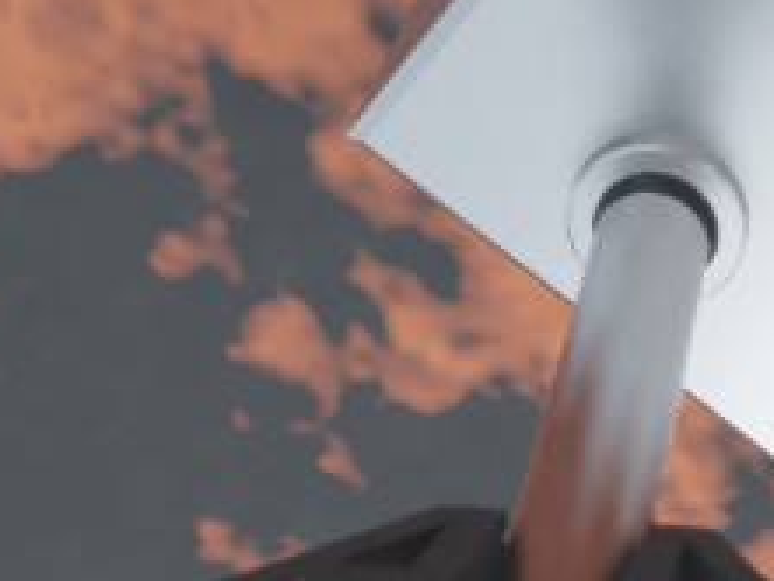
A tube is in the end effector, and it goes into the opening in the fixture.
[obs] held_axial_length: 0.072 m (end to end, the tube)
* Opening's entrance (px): (656, 230)
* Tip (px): (651, 244)
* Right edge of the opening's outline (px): (718, 247)
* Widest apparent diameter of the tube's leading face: 115 px
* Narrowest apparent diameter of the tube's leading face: 100 px
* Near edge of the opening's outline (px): (669, 174)
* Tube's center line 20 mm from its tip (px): (623, 365)
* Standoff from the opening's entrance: 2 mm
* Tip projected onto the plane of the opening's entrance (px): (654, 232)
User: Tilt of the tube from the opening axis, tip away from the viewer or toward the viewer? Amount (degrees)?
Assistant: 0 degrees
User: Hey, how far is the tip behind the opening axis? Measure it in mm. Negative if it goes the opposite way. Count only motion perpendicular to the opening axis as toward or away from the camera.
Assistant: 0
